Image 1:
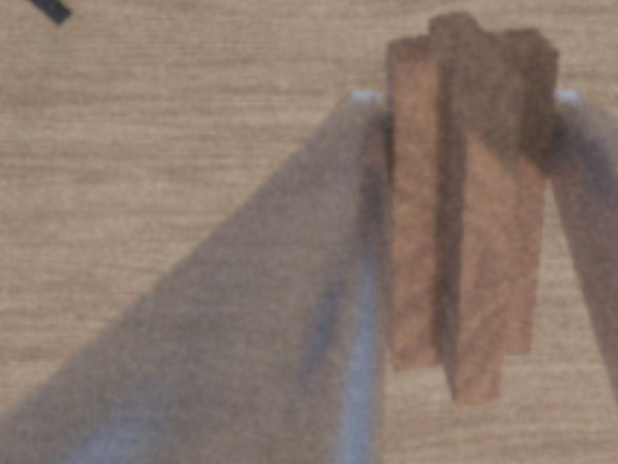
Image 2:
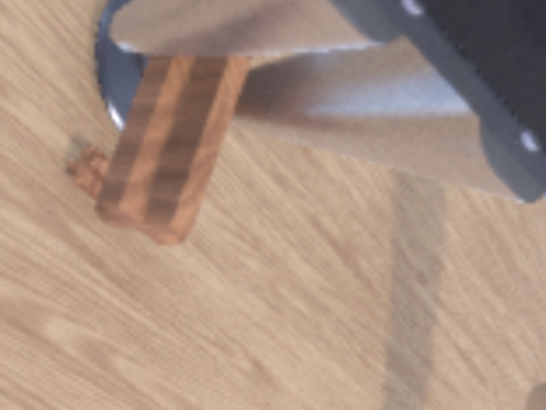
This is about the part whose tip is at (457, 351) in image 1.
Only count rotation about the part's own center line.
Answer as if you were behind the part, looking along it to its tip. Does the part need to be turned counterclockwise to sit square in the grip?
no

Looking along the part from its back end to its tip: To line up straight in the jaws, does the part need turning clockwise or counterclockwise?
clockwise
